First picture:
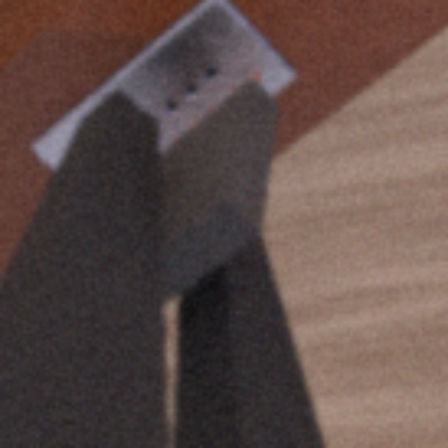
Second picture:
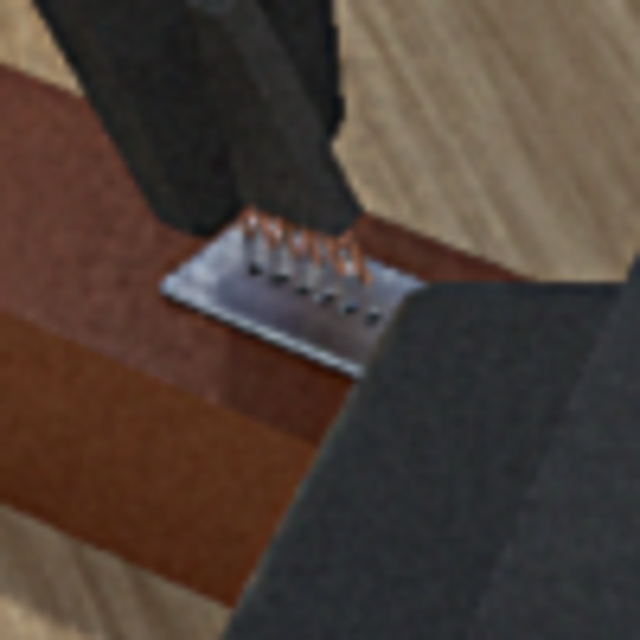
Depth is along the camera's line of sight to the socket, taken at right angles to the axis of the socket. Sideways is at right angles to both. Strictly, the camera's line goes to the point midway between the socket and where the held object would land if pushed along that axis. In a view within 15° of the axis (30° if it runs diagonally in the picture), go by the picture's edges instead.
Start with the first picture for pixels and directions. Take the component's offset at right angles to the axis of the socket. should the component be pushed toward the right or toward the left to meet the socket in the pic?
toward the left

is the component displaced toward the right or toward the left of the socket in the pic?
toward the right

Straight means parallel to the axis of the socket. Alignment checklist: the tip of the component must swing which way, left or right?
left

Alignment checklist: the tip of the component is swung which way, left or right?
right

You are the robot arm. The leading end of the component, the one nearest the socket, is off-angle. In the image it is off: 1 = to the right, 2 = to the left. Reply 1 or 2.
1

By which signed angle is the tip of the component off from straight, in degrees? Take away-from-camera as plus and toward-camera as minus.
+8.2°

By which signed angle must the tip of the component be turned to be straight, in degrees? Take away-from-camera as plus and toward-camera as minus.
-8.2°

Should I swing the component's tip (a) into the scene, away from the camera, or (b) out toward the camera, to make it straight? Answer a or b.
b
